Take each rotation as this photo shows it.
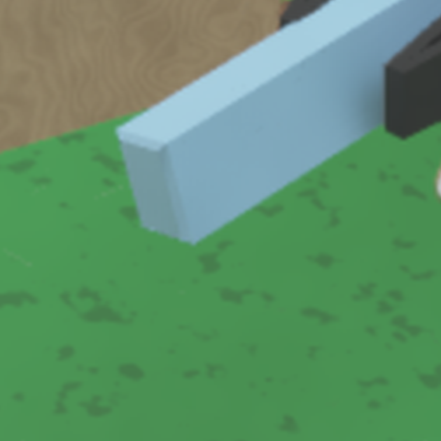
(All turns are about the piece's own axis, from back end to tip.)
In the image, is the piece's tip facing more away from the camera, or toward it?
toward
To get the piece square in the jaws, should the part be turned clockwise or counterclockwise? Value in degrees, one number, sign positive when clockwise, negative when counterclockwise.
17
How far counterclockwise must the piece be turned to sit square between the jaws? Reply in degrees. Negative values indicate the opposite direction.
-17
